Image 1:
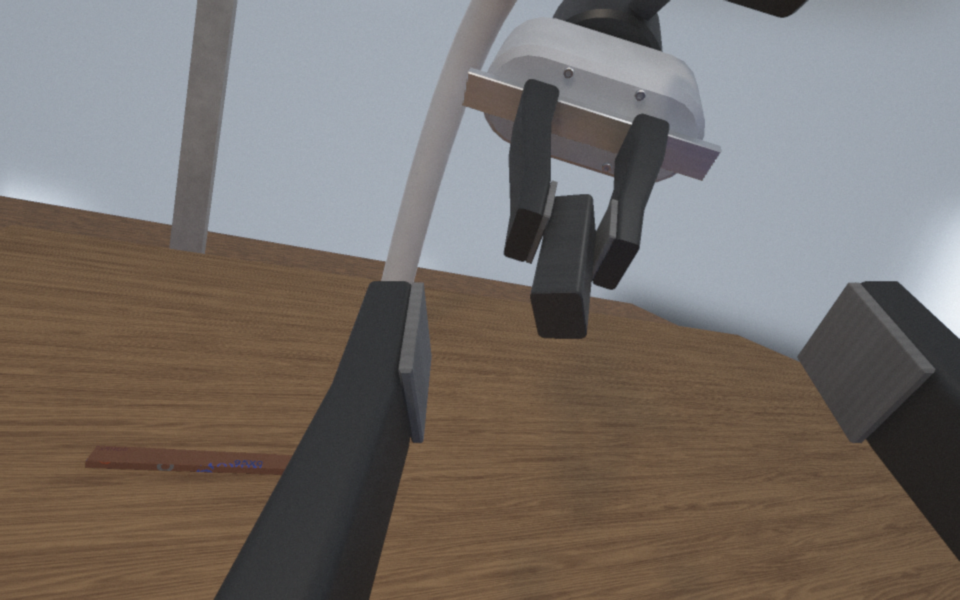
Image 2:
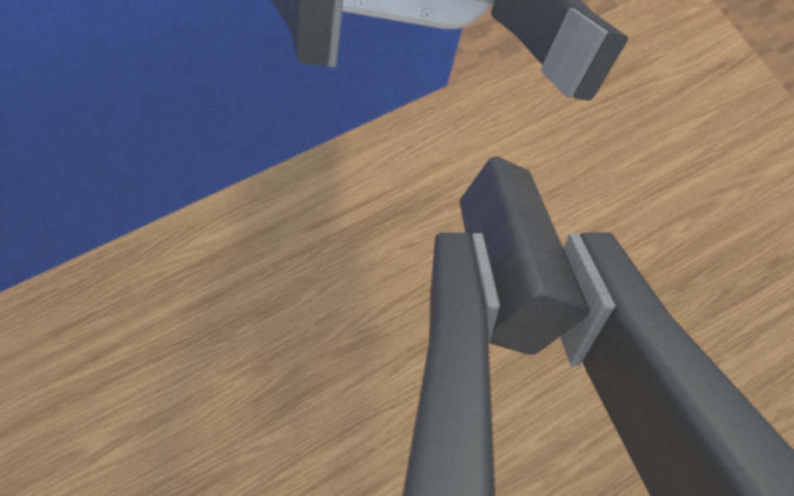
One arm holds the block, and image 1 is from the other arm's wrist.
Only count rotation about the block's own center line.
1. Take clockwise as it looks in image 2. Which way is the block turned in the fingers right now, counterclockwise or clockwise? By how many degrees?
Clockwise, 25°

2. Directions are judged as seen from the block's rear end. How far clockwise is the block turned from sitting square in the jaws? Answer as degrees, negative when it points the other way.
25

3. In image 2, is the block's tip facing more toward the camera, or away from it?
Away

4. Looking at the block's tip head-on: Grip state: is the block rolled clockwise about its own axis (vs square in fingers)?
No

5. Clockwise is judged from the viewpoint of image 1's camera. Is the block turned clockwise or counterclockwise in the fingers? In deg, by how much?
Counterclockwise, 25°
